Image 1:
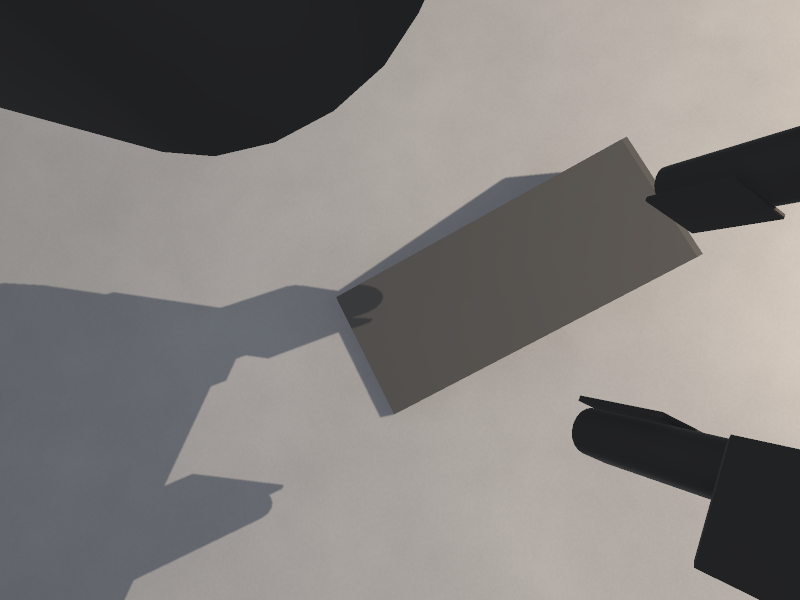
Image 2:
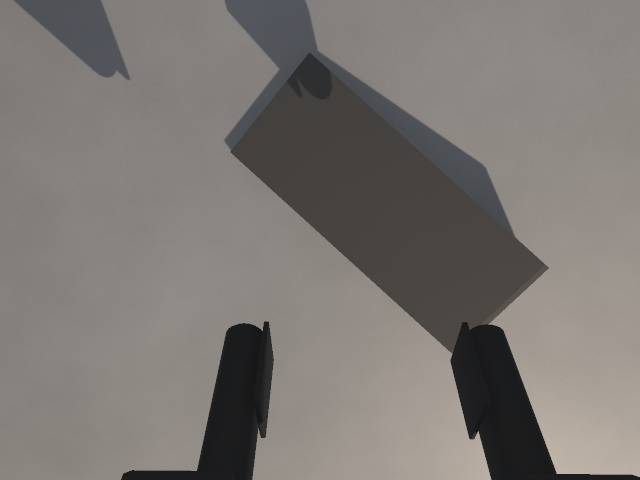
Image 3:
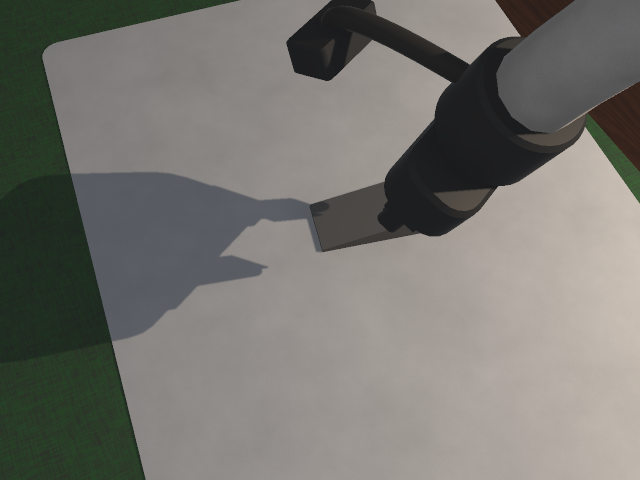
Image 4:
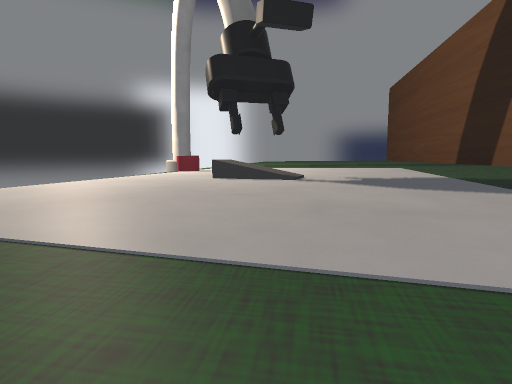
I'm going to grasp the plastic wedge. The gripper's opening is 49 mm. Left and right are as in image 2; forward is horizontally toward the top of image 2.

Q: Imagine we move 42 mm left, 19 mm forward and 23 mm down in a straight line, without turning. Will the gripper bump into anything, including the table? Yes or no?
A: No
